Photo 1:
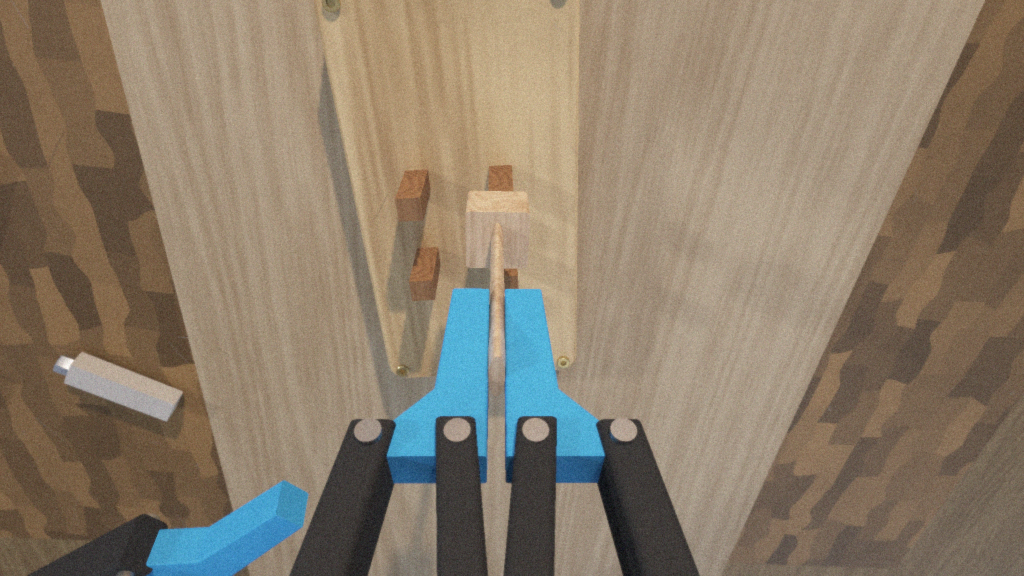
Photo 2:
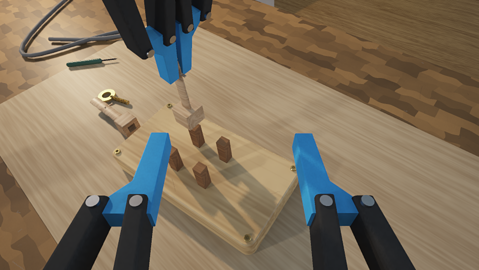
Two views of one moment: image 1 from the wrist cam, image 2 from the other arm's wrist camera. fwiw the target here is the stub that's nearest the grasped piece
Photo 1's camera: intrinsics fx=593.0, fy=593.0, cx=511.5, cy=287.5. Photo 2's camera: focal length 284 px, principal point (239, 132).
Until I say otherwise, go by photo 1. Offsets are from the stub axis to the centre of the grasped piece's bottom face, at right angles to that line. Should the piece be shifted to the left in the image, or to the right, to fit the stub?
It should be shifted to the right.
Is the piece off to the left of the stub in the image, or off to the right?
It's off to the left.
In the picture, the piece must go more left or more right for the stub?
More right
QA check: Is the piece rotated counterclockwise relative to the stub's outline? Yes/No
No
